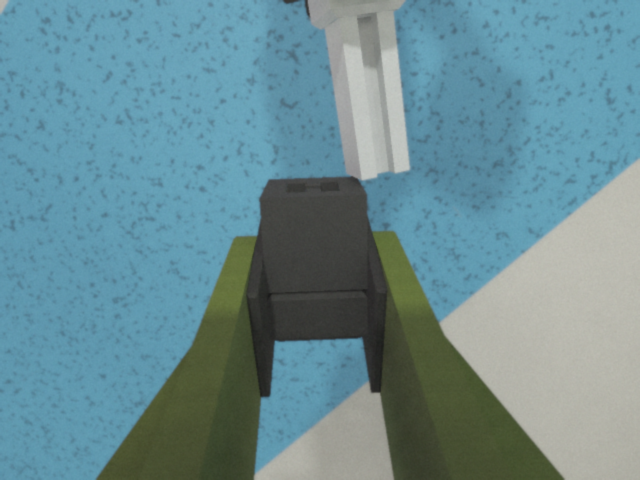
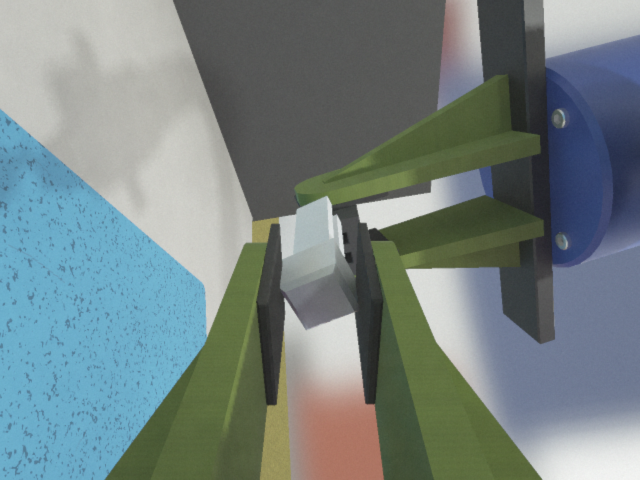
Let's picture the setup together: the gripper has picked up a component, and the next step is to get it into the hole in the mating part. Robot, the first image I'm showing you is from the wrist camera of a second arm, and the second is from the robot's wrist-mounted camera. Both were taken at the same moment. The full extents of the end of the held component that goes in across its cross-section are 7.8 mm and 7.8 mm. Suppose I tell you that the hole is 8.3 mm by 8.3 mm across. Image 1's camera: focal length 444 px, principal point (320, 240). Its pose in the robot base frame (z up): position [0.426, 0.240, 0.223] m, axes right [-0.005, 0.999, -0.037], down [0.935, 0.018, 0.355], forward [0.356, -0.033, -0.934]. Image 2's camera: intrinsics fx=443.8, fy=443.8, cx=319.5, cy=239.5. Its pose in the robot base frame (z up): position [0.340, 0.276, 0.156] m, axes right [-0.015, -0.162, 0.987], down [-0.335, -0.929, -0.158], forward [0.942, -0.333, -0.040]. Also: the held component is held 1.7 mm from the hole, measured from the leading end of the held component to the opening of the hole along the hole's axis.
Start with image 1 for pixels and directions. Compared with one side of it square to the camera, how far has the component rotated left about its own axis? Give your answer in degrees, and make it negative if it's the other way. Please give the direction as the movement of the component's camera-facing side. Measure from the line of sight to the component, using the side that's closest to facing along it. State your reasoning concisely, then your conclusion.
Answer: Across its tip, its midline runs from (353, 176) to (399, 166)
Square to the camera, that would run from (352, 175) to (401, 168)
So it's rolled about 20° right
Answer: -20

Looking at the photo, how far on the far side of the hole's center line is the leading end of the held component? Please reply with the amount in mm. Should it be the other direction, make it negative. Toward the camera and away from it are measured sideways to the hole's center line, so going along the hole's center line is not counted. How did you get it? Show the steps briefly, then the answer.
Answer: Image 1: tip at (376, 171), hole at (312, 186)
Image 2: tip at (319, 216), hole at (333, 251)
Let g be the gap along the axis, d the offset away from image 1's camera, and s the offset to the right in image 1
s ≈ 10.2 mm
In image 1 it looks 1.9 mm out along the axis: 0.98 g + 0.19 d - 0.01 s = 1.9
In image 2 it looks -3.3 mm across the axis (right is positive): -0.99 d - 0.13 s = -3.3
Solving: g = 1.7 mm, d = 2.0 mm
Answer: +2.0

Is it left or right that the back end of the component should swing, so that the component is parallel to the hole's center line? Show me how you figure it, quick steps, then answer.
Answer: Tip at (376, 171)
20 mm back along its center line: (359, 37)
If it were straight, that would be at (377, 35)
The difference has a component of 18.3 px left
At about 6.88 px/mm, that's 18.3 / 6.88 = 2.7 mm
Its back end leans asin(2.7 / 20) = 8° that way, so its tip points right
Answer: Right

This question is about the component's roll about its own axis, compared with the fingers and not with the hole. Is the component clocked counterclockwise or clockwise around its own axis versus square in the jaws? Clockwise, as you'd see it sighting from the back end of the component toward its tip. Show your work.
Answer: Across its tip, its midline runs from (353, 176) to (399, 166)
Square in the fingers, that would run from (352, 174) to (401, 168)
So it's rolled about 25° counterclockwise
Answer: Counterclockwise

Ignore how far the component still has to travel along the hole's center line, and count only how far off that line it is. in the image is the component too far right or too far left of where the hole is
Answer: too far right

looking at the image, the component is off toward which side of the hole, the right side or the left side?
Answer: the right side

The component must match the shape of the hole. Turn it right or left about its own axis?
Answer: Left
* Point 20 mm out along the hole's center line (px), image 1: (307, 49)
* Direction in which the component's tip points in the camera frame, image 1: [0.16, 0.94, 0.31]
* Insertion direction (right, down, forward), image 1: [0.03, 0.95, 0.31]
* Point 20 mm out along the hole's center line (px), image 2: (333, 290)
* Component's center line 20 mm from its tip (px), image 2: (319, 261)
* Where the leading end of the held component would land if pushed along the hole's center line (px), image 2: (319, 213)
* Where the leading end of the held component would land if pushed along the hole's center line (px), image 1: (376, 182)

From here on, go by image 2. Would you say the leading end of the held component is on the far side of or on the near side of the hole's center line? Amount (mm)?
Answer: 9.7 mm to the near side

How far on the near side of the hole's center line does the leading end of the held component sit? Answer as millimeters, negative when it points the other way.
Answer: +9.7
